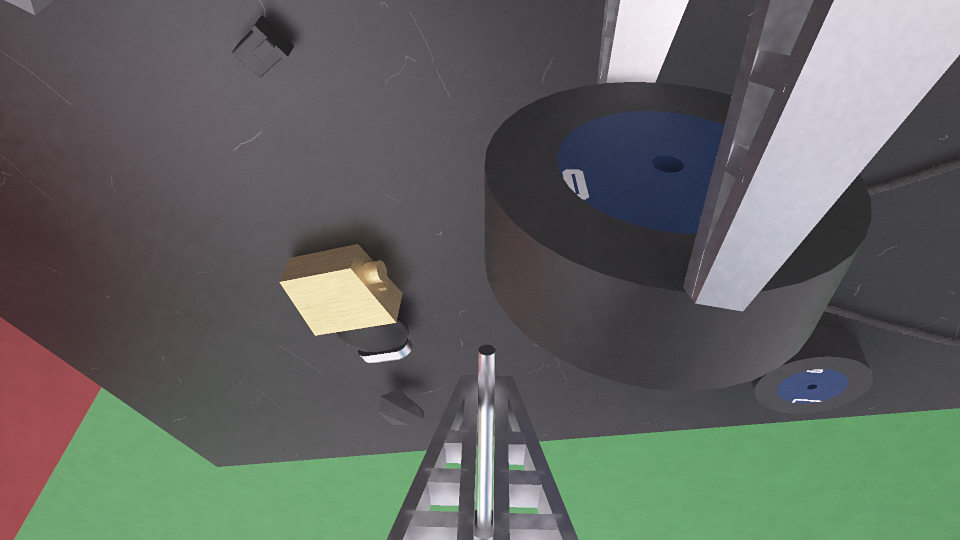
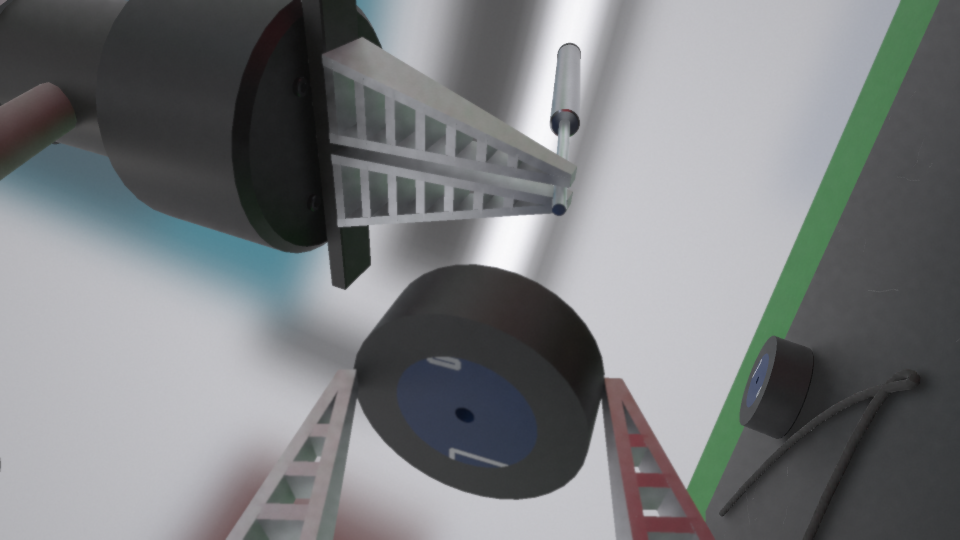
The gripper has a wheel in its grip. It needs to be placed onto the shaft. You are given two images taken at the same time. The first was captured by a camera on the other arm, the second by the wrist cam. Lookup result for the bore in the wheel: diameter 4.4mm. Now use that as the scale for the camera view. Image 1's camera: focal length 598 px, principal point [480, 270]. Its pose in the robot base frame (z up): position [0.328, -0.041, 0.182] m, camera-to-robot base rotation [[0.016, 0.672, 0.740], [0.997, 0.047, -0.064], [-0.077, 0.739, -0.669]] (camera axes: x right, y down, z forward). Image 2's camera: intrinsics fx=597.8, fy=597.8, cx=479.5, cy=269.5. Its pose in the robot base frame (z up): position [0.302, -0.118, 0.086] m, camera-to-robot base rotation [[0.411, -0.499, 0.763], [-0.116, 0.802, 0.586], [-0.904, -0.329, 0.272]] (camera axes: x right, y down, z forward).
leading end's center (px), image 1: [644, 262]
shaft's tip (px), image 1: [486, 350]
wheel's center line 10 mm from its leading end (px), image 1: [656, 212]
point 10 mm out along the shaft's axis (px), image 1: [487, 309]
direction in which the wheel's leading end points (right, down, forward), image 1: [0.01, 0.73, 0.68]
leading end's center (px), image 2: [492, 357]
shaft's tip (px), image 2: [559, 209]
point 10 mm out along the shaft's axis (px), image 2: [557, 231]
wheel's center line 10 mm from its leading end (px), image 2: [478, 387]
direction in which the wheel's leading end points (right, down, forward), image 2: [0.33, -0.53, 0.78]
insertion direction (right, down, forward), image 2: [0.14, -0.57, 0.81]
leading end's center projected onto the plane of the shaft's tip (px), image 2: [505, 286]
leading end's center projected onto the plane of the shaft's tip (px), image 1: [621, 390]

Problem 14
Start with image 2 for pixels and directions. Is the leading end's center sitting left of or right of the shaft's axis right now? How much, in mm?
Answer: 11.0 mm left

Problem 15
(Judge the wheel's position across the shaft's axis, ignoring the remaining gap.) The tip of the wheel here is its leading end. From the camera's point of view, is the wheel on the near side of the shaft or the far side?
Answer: The far side.

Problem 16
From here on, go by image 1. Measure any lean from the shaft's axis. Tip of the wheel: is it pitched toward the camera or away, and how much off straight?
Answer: Away, 11°

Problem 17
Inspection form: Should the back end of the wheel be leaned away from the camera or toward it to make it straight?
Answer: The back end should be leaned 11° away from the camera.
